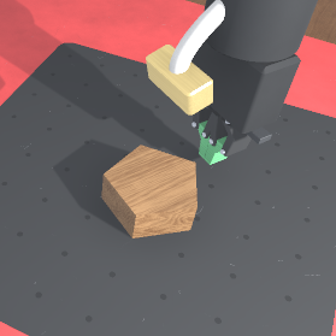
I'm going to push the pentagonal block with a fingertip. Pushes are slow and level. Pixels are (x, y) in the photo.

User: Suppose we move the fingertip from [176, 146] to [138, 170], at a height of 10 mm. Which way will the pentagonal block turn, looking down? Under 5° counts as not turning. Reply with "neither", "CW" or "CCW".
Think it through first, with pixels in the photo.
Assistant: In the photo, it goes mostly left.
The center of mass is at [152, 191]. Projected to the push's height, it's at [151, 195].
The push's line passes above the center of mass.
Pushing left, above the center of mass, turns it counterclockwise.
Answer: CCW
